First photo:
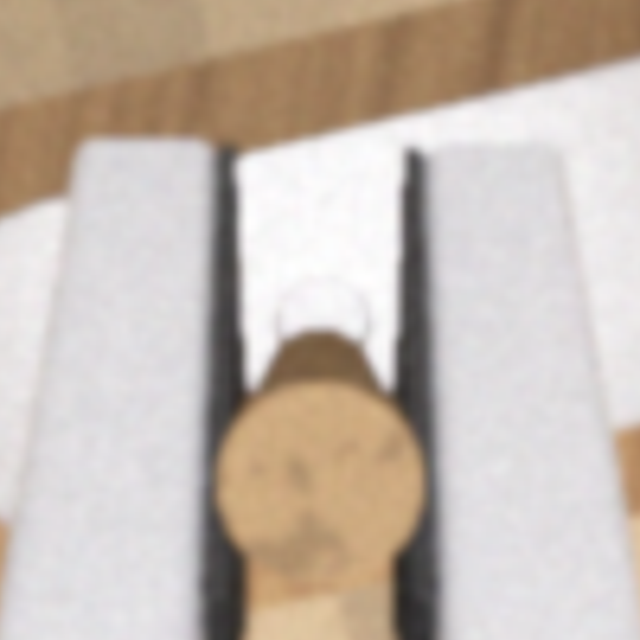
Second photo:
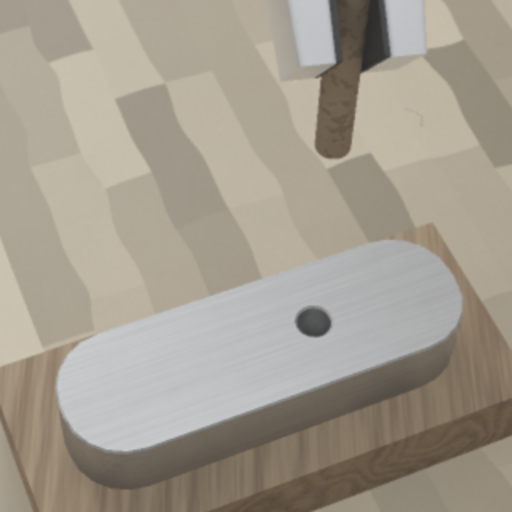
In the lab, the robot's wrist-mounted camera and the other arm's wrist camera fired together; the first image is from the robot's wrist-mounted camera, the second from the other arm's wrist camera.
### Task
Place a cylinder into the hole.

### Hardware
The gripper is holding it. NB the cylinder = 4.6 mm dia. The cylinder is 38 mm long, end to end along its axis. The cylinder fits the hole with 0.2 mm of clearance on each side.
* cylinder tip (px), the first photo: [319, 383]
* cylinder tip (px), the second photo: [332, 145]
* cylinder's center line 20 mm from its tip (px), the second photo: [345, 29]
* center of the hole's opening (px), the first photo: [322, 323]
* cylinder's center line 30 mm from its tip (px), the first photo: [320, 453]
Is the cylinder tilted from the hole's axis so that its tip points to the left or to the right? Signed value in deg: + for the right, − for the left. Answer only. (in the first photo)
0
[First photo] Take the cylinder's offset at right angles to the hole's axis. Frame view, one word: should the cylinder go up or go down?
up
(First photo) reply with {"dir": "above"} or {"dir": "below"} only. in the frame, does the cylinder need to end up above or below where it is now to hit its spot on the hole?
{"dir": "above"}
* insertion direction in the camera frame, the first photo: [0.00, 0.22, 0.97]
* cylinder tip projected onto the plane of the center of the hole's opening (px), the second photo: [313, 314]
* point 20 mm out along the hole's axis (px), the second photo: [323, 239]
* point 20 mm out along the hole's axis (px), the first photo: [323, 337]
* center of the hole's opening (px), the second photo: [314, 321]
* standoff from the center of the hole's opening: 38.0 mm
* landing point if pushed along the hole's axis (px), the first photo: [319, 344]
